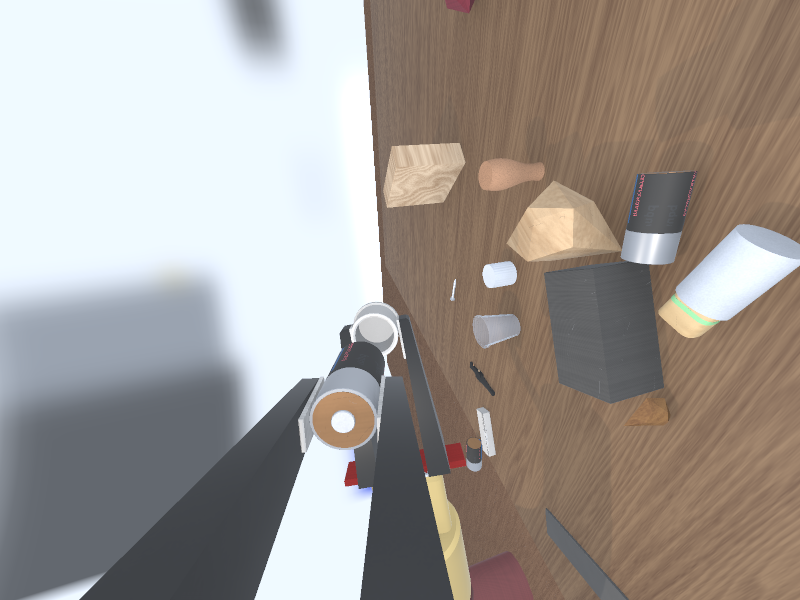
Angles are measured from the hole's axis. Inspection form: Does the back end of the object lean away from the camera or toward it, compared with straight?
The back end leans 2° toward the camera.
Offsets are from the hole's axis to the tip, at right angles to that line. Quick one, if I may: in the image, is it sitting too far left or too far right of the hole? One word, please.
left
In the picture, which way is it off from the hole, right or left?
left
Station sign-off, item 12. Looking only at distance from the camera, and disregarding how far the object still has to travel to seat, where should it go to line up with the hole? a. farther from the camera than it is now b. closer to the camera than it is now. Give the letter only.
a
